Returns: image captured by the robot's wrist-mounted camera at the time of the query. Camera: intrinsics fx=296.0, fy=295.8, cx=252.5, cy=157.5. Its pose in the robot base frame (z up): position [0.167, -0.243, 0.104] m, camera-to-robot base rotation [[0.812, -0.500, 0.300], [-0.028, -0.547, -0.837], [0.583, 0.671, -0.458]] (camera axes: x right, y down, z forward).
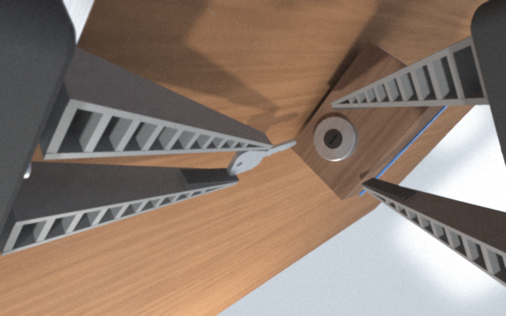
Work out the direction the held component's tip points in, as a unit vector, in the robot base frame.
[0.93, -0.36, 0.01]

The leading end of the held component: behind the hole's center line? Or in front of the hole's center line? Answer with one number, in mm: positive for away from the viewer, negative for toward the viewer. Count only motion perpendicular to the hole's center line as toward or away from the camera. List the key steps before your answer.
Tip at x=294, y=142, hole at x=332, y=138
Gap along the axis ≈ 34.9 mm
Pushed straight in, it lands at x=321, y=142
Its miss has a component of 11.0 px away from the viewer
Scale that way ≈ 1.33 px/mm
Offset = 11.0 / 1.33 = 8.3 mm
So: +8.3

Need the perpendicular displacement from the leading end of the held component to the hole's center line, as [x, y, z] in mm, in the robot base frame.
[4.5, 5.6, 4.8]

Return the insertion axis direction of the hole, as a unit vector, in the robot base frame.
[0.78, -0.63, 0.00]

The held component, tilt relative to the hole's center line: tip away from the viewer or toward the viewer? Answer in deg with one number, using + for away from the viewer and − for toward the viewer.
-12

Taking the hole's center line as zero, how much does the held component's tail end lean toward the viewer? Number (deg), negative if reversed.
-12

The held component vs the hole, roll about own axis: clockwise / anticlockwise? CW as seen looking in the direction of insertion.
clockwise

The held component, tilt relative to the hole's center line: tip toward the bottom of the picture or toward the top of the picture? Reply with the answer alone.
up

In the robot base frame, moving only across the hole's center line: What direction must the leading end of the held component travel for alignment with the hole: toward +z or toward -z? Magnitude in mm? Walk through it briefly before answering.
Move toward the bottom of the picture ≈ -2.4 mm, along [-0.48, -0.59, 0.65]
Move away from the viewer ≈ -8.3 mm, along [-0.41, -0.50, -0.76]
z: -2.4 × 0.65 + -8.3 × -0.76 = 4.7 mm
So: +z, 4.7 mm

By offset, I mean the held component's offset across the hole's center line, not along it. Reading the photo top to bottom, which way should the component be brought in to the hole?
Toward the top

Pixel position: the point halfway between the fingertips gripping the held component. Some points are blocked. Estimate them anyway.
x=249, y=159

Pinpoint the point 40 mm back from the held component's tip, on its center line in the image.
x=243, y=160

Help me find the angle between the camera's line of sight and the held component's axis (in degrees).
46°

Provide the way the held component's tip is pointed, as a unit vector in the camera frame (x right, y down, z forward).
[0.77, -0.27, 0.57]
